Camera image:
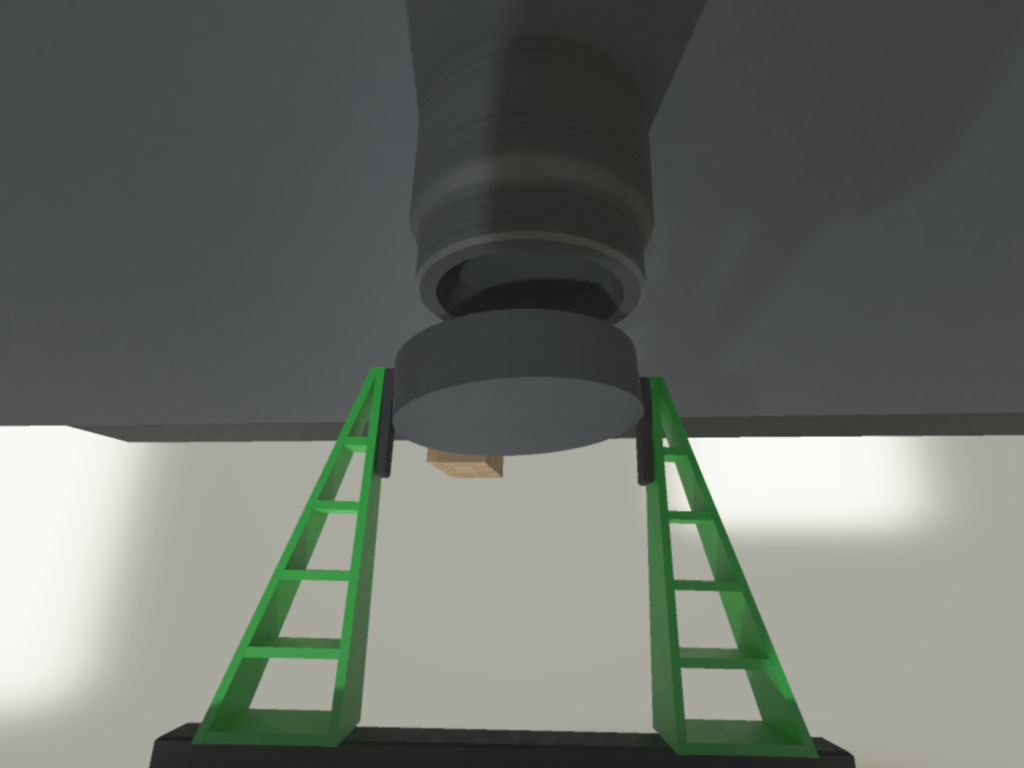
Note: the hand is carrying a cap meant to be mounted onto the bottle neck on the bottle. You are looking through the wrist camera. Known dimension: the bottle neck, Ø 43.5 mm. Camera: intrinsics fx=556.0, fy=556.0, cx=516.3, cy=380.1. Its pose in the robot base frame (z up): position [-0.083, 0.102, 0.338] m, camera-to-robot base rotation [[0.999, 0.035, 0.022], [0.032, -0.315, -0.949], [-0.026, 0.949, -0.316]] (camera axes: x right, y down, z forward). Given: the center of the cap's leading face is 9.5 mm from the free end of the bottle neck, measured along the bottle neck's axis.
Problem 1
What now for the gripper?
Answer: Tilt the cap's back end 4° left and 4° away from the camera, pivoting on its leading end. Move the cap 2.4 mm right and 11.4 mm towards the camera. Then push it straight on.

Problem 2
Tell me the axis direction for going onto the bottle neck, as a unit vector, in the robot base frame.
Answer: [0.00, 0.00, -1.00]

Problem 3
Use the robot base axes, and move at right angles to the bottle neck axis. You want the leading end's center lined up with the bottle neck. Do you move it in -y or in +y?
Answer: +y

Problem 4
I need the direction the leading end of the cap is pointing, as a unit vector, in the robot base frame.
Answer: [-0.07, -0.07, -1.00]

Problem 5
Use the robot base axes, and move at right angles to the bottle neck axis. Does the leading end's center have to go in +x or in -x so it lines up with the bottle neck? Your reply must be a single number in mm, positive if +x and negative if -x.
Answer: 2.1

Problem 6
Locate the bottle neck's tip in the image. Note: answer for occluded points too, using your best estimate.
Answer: (529, 299)

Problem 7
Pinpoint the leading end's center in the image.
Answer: (515, 366)

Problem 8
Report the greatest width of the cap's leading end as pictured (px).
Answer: 240

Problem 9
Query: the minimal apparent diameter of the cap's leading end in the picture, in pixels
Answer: 98

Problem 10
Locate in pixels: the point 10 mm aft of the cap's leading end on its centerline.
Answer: (518, 412)

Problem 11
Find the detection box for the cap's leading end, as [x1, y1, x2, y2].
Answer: [395, 307, 635, 406]

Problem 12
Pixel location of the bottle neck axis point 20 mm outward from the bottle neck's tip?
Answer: (527, 400)

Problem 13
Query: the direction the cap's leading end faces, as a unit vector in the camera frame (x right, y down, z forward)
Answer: [-0.05, -0.93, 0.38]

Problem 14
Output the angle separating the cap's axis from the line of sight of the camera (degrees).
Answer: 66

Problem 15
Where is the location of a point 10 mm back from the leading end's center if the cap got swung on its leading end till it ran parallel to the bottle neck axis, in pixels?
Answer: (514, 413)

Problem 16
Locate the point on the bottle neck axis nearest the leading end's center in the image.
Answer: (528, 346)

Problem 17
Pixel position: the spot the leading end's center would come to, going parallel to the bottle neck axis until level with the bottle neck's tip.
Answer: (517, 323)

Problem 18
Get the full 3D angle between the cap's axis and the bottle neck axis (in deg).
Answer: 6
